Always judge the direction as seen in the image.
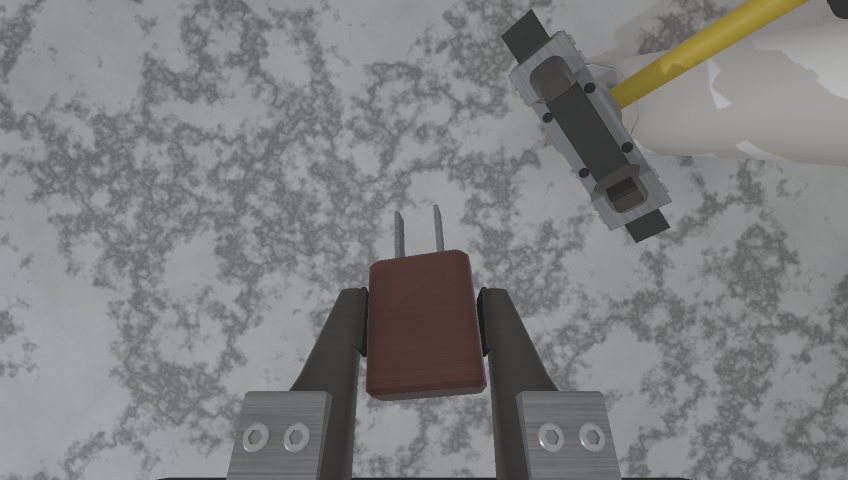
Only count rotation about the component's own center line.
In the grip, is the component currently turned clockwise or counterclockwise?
counterclockwise

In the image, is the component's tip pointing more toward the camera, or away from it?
away

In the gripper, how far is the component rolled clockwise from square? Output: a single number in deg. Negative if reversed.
-12
